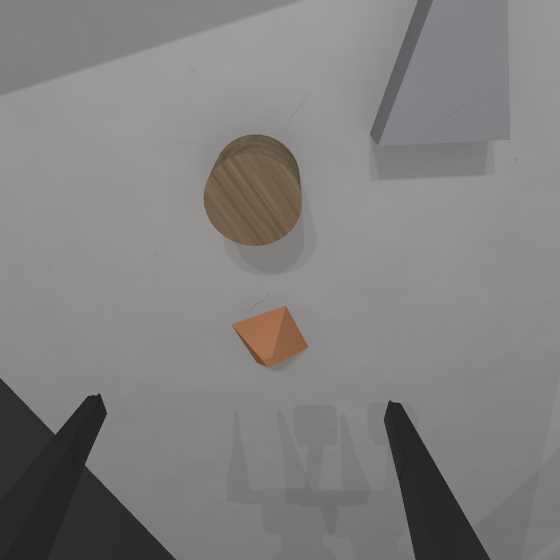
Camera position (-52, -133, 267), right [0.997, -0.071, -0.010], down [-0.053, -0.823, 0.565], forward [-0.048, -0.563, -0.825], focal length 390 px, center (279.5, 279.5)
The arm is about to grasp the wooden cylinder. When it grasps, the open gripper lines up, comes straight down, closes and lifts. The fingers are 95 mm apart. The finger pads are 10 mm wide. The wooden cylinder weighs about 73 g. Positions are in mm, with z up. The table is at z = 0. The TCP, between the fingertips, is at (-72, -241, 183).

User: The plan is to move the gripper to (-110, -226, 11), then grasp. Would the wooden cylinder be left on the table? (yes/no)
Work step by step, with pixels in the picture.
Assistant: Open fingertips: (138, 182) and (277, 186)
Their height above the table: 11 mm
Way in: a finger hits the wooden cylinder at (276, 197).
Answer: yes

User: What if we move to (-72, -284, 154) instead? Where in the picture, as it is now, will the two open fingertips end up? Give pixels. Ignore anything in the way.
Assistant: (158, 412) and (365, 417)

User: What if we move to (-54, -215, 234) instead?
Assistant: (52, 532) and (548, 543)

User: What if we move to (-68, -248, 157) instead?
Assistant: (144, 360) and (379, 366)

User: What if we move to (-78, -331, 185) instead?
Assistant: (152, 533) and (357, 537)
